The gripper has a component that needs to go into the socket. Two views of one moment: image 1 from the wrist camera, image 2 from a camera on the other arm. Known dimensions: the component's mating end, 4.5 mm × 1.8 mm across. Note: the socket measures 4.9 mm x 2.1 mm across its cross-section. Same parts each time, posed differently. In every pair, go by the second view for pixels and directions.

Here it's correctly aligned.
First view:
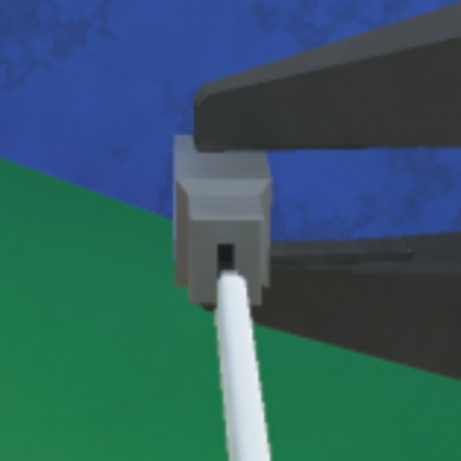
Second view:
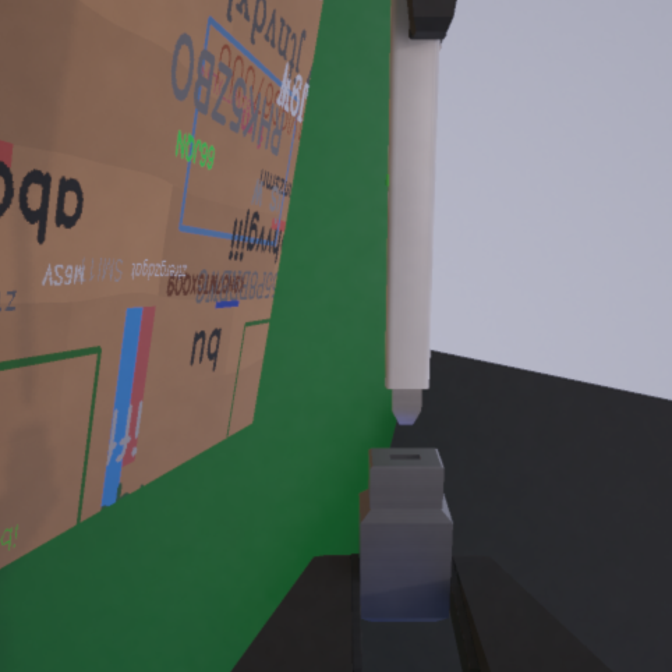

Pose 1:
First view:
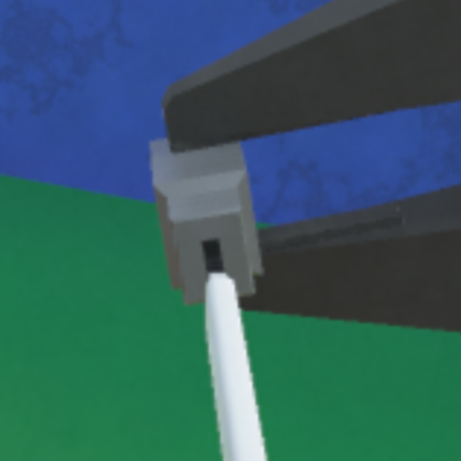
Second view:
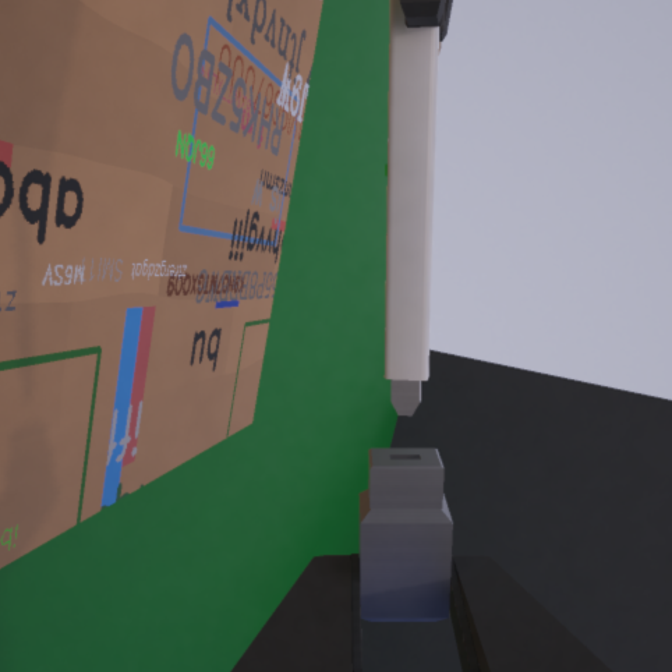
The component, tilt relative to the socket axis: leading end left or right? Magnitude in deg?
0 deg
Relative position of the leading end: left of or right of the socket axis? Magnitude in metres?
0.000 m
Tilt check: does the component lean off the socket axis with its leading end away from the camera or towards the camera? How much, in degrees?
0 deg
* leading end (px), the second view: (405, 414)
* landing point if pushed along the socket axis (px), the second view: (404, 456)
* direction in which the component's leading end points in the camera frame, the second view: [0.00, 0.96, 0.28]
